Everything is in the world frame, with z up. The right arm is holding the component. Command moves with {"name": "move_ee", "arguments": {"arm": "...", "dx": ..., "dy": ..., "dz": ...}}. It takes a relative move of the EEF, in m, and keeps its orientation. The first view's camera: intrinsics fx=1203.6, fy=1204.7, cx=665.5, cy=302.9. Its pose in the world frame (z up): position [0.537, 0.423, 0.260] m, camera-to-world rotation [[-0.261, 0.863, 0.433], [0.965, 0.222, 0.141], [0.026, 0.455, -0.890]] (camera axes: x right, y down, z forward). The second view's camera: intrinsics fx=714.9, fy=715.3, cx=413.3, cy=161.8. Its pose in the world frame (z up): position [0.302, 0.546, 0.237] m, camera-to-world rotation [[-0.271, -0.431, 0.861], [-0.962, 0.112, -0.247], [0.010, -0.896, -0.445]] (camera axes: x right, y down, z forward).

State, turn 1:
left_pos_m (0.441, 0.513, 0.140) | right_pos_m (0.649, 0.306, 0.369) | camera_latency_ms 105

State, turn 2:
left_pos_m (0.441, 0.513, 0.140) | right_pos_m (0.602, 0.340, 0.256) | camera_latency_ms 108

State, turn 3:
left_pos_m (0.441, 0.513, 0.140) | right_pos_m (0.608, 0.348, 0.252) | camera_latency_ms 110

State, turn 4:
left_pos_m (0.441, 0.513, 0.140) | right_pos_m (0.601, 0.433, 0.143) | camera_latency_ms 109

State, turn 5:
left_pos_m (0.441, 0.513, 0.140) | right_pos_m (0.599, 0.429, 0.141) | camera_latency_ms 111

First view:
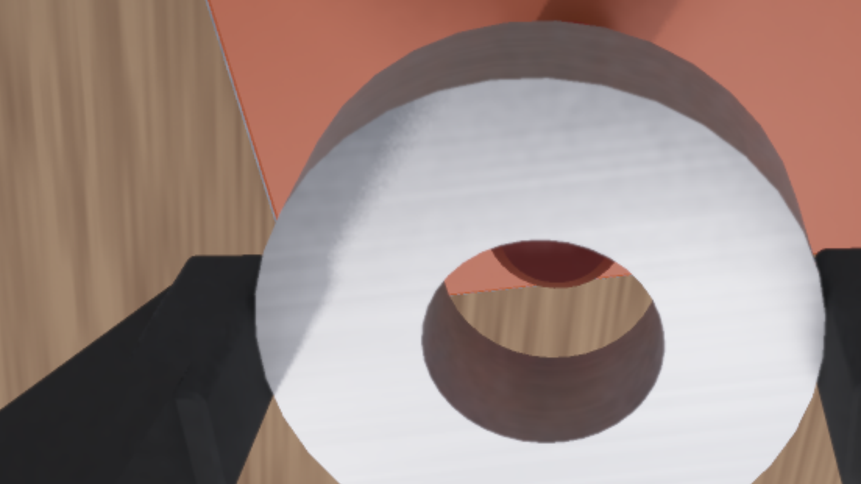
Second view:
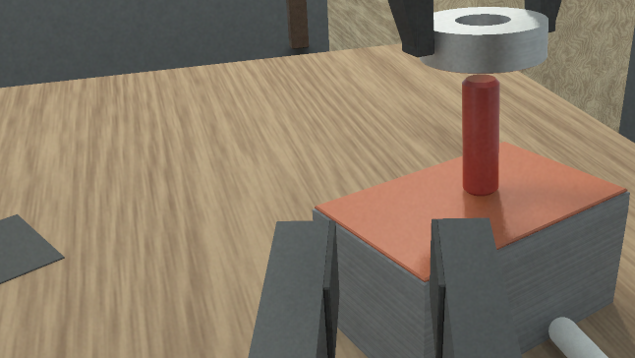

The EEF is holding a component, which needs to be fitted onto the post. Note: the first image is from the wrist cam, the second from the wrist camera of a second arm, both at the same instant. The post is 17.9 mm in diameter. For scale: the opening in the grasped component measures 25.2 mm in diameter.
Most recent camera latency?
111 ms
